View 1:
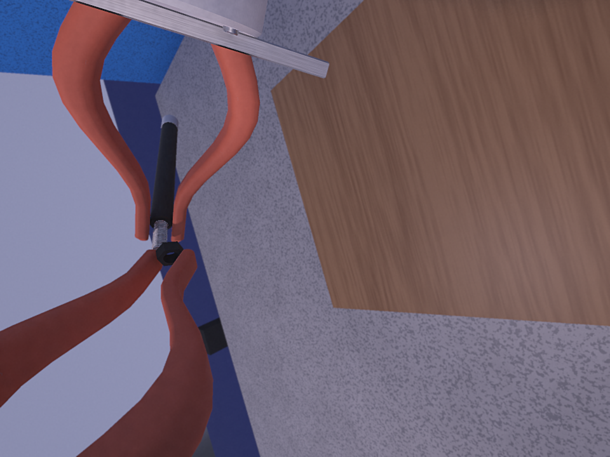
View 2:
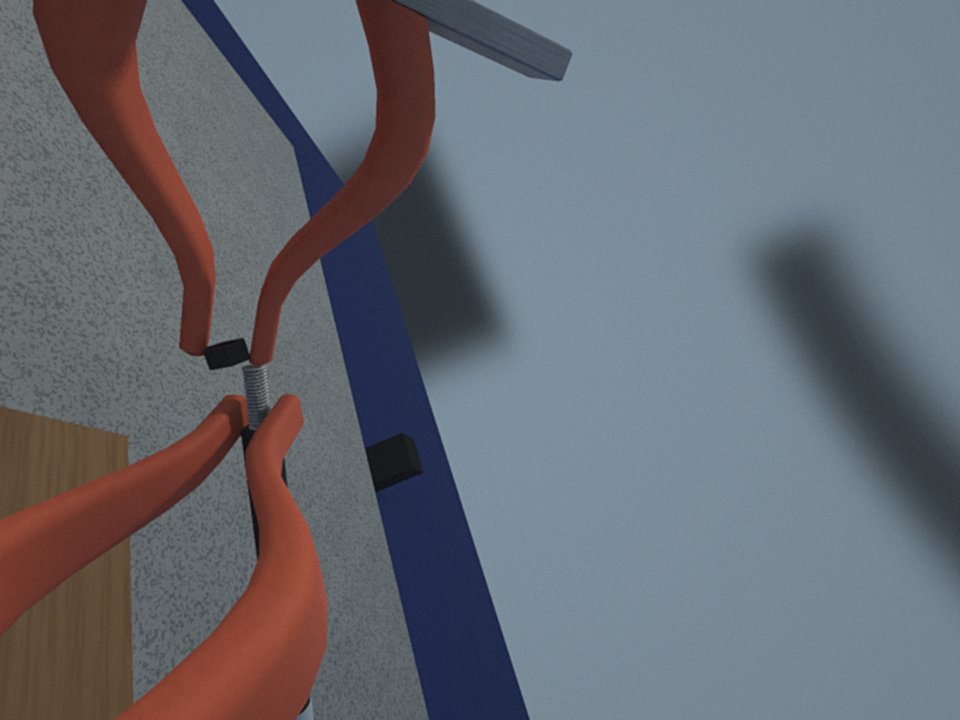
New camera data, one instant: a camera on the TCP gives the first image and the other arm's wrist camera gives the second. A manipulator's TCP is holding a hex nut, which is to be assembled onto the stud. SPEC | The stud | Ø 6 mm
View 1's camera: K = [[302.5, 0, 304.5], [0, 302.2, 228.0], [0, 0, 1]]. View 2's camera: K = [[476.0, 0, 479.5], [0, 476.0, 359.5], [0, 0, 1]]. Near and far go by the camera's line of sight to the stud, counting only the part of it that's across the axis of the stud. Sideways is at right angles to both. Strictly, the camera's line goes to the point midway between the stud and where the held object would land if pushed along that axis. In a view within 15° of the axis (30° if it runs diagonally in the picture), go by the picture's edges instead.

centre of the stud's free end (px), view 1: (158, 250)
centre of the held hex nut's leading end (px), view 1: (169, 249)
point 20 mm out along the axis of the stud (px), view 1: (155, 289)
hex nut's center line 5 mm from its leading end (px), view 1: (171, 257)
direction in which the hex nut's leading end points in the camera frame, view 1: [-0.43, -0.67, 0.61]
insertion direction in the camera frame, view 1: [-0.25, -0.71, 0.66]
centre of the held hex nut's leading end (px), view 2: (230, 363)
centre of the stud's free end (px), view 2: (253, 366)
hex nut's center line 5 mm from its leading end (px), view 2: (223, 344)
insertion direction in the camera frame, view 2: [0.01, 0.97, 0.23]
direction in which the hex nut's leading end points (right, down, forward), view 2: [0.18, 0.94, 0.28]
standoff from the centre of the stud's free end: 1.6 mm
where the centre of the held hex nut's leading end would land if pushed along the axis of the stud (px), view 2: (231, 369)
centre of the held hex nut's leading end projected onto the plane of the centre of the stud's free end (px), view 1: (169, 246)
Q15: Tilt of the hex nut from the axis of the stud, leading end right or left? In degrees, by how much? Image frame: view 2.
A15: 11° right
